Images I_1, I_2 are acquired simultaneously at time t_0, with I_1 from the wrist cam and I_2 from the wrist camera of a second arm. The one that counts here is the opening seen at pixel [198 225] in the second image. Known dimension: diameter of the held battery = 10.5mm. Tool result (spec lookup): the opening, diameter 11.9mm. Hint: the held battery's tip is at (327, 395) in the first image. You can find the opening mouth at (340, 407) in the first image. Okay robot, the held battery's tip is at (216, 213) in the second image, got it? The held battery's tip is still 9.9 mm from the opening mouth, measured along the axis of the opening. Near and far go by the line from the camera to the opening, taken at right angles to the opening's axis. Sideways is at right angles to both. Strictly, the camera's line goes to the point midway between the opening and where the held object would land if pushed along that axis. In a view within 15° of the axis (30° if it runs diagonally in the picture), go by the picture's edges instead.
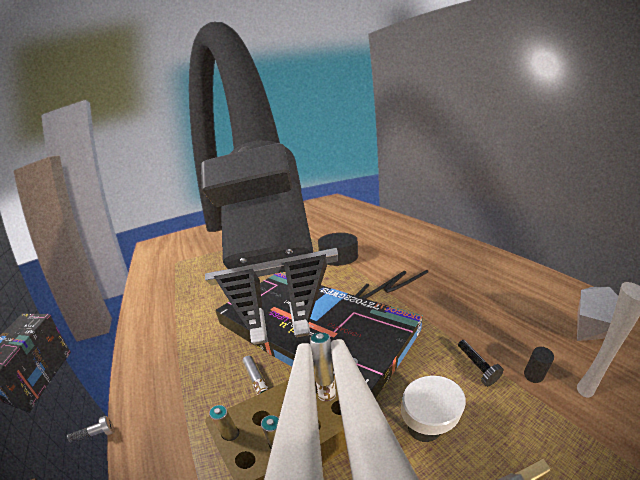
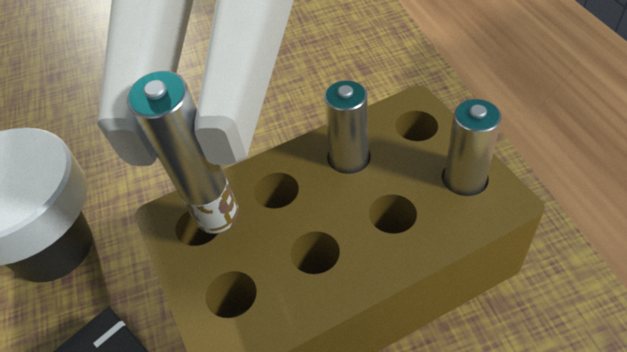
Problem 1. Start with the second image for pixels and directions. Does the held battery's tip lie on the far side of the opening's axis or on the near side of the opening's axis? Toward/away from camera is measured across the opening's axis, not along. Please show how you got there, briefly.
The second image: lower end at (216, 213), opening at (198, 225)
The first image: lower end at (327, 395), opening at (340, 407)
Let g be the gap along the axis, d the offset away from the second image's camera, and s the offset to the right in the second image
s ≈ 5.1 mm
In the second image it looks 0.9 mm out along the axis: 0.61 g + 0.79 d - 0.02 s = 0.9
In the first image it looks 7.9 mm out along the axis: 0.57 g - 0.7 d - 0.43 s = 7.9
Solving: g = 9.9 mm, d = -6.4 mm
Final answer: Near side
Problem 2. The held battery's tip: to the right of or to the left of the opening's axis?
Right
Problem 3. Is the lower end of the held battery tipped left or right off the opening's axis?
Right
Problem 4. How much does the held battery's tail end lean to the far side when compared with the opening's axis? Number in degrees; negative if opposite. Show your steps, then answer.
Lower end at (216, 213)
30 mm back along its center line: (180, 140)
If it were straight, that would be at (183, 125)
The difference has a component of 12.0 px to the near side
At about 3.62 px/mm, that's 12.0 / 3.62 = 3.3 mm
Its tail end leans asin(3.3 / 30) = 6° that way, so its lower end points to the far side
Final answer: -6
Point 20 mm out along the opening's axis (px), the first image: (339, 388)
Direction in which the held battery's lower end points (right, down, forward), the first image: [0.10, 0.96, 0.26]
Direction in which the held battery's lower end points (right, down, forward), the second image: [0.09, 0.53, 0.85]
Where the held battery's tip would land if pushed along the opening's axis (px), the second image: (225, 236)
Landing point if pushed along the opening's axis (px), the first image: (328, 404)
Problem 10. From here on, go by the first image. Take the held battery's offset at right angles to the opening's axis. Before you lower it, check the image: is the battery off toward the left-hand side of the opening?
Yes
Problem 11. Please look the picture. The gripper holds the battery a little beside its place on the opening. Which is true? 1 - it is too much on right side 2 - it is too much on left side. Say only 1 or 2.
2
